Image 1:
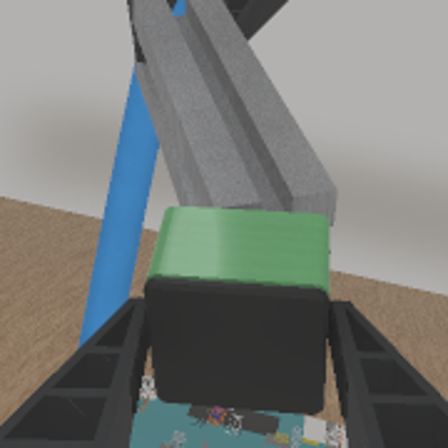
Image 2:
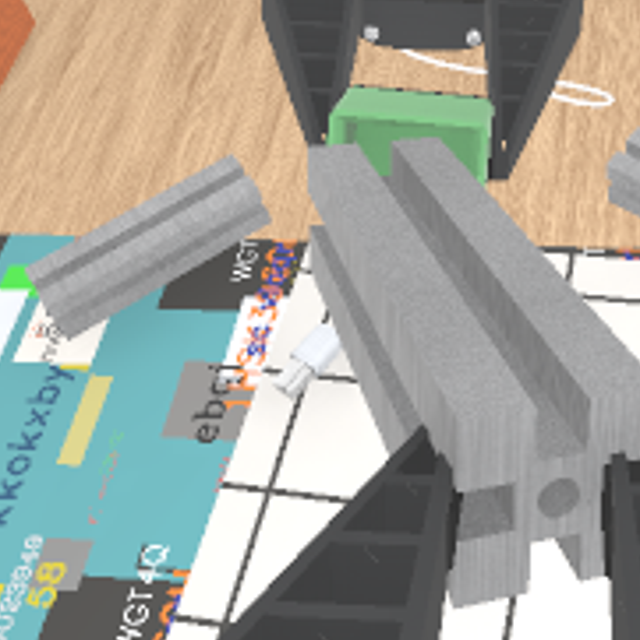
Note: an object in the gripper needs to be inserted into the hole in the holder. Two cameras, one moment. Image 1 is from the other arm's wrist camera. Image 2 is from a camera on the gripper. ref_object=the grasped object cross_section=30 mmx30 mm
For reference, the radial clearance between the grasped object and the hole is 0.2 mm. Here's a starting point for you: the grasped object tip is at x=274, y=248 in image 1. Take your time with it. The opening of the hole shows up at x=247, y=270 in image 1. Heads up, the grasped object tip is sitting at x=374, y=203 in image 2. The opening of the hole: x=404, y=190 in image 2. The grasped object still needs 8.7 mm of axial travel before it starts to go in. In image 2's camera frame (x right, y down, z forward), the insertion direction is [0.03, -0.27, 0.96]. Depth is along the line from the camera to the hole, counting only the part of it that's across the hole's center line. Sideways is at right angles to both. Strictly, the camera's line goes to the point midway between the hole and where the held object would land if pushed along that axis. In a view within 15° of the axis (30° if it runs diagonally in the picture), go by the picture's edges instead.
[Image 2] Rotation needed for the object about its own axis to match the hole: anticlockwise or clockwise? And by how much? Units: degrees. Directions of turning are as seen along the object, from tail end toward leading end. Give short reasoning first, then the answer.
Across its leading end, its midline runs from x=308, y=209 to x=437, y=197
Matched to the hole, that would run from x=308, y=206 to x=437, y=200
So it's rolled about 3° anticlockwise
=> 3° clockwise

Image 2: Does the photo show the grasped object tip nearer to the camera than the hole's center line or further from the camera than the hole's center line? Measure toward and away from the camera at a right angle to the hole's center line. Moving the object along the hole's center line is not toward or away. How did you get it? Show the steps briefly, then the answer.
Image 2: leading end at x=374, y=203, hole at x=404, y=190
Image 1: leading end at x=274, y=248, hole at x=247, y=270
Let g be the gap along the axis, d the offset away from image 2's camera, and s the offset to the right in image 2
s ≈ -5.3 mm
In image 2 it looks 5.1 mm out along the axis: 0.36 g + 0.93 d + 0.02 s = 5.1
In image 1 it looks 6.2 mm out along the axis: 0.71 g - 0.64 d - 0.29 s = 6.2
Solving: g = 8.6 mm, d = 2.3 mm
=> Further

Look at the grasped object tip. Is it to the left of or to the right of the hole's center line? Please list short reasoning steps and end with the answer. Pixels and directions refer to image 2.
Leading end at x=374, y=203, hole at x=404, y=190
Gap along the axis ≈ 8.7 mm
Pushed straight in, it lands at x=380, y=190
Its miss has a component of 22.4 px to the left
Scale that way ≈ 4.24 px/mm
Offset = 22.4 / 4.24 = 5.3 mm
=> Left

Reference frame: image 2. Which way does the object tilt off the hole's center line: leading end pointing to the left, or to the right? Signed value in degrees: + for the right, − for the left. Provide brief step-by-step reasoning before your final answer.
Leading end at x=374, y=203
50 mm back along its center line: x=432, y=297
If it were straight, that would be at x=333, y=295
The difference has a component of 92.8 px to the right
At about 5.29 px/mm, that's 92.8 / 5.29 = 17.5 mm
Its tail end leans asin(17.5 / 50) = 20° that way, so its leading end points to the left
=> -20
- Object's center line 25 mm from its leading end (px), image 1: x=245, y=185
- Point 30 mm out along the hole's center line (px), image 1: x=257, y=188
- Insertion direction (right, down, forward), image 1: [-0.13, 0.52, -0.84]
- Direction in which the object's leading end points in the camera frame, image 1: [0.25, 0.50, -0.83]
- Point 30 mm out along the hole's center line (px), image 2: x=385, y=238
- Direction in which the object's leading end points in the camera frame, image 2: [-0.34, -0.28, 0.90]
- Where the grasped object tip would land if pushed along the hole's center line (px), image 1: x=271, y=274

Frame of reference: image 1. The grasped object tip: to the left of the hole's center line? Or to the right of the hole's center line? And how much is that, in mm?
5.8 mm right

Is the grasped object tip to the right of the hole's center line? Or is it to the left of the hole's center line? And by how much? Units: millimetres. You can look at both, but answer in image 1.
5.8 mm right
